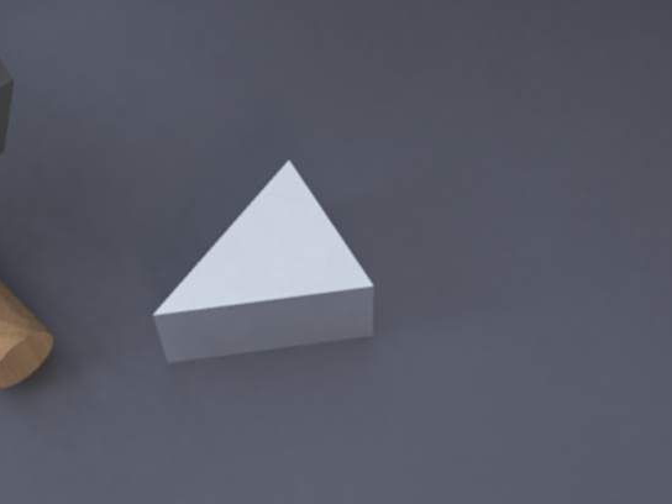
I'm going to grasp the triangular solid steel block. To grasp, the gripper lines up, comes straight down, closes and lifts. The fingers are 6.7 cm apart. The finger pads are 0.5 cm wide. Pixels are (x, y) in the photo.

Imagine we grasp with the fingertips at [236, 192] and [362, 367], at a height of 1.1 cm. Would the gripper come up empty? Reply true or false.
false
